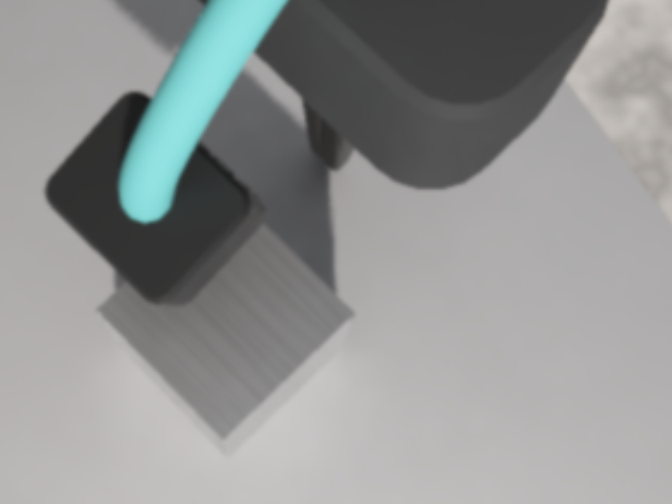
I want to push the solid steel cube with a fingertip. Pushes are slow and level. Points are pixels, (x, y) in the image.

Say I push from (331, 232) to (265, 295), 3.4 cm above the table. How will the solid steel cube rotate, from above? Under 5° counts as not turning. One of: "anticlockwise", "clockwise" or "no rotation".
no rotation
